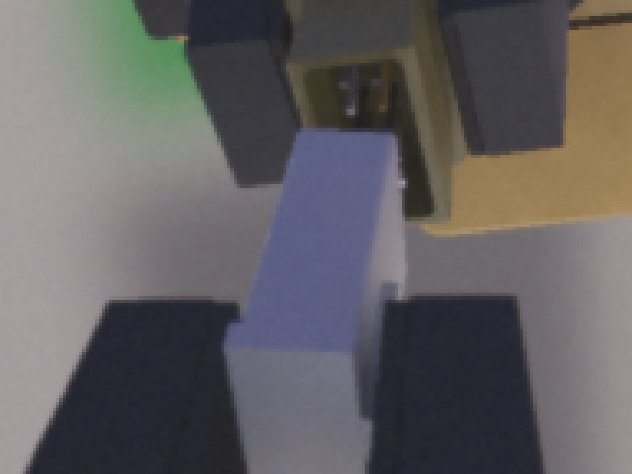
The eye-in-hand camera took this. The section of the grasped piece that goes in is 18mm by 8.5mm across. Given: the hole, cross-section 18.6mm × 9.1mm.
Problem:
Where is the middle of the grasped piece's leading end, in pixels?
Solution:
(354, 204)

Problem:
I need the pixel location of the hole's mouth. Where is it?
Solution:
(371, 146)

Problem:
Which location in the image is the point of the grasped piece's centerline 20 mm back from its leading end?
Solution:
(307, 405)

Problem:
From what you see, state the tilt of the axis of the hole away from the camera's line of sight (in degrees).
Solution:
40°

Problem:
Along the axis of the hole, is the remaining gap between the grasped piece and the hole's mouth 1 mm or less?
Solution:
No

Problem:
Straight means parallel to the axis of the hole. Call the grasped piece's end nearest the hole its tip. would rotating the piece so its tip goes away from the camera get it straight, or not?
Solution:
yes

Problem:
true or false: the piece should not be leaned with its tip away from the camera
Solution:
false

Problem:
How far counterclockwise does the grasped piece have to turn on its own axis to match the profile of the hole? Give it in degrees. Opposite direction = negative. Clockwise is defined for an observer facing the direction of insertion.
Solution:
+8

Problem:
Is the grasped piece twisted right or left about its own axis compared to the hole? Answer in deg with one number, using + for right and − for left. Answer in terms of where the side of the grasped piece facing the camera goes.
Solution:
+8

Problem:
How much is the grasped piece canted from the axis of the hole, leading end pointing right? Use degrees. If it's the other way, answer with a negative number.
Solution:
+4

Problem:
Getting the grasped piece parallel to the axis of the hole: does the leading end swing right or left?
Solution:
Left

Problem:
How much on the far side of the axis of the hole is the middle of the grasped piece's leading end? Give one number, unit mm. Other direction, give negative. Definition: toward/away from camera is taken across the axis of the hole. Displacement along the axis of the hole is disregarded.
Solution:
+2

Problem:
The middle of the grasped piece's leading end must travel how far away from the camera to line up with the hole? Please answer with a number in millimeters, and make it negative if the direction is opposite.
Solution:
-2

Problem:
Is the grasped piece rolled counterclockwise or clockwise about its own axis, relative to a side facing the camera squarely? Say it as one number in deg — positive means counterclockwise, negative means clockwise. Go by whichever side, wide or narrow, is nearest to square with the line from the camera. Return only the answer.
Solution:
+13
